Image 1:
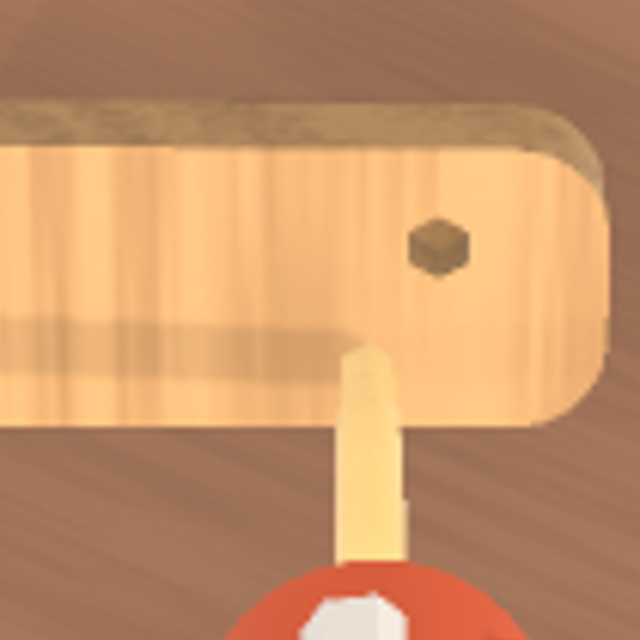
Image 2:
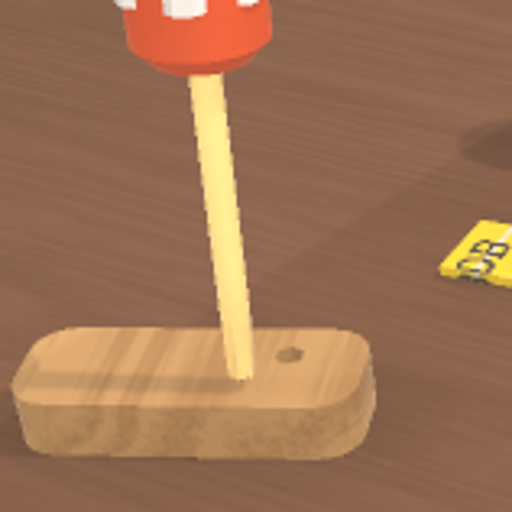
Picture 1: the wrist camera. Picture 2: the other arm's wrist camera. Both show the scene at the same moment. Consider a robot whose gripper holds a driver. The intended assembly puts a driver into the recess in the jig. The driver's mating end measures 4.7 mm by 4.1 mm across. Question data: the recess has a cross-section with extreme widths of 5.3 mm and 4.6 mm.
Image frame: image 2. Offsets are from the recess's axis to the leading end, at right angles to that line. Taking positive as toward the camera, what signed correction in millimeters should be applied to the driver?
-7 mm
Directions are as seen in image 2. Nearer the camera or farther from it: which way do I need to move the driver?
Farther from it.
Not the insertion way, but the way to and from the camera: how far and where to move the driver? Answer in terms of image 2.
7 mm farther from the camera
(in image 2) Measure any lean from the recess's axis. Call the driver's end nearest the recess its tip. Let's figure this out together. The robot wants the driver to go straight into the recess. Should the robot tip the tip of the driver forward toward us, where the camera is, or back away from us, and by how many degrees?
Back away from us, 3 degrees.
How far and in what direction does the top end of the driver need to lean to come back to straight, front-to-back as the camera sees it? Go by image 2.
3° toward the camera
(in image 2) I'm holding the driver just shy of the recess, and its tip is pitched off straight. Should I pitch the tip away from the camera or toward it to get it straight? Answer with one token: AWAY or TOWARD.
AWAY
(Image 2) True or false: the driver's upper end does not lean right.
false
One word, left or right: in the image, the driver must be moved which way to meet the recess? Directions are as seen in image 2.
right
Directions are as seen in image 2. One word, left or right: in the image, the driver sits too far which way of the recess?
left
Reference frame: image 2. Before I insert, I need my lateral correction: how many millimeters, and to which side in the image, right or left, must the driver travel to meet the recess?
8 mm, right
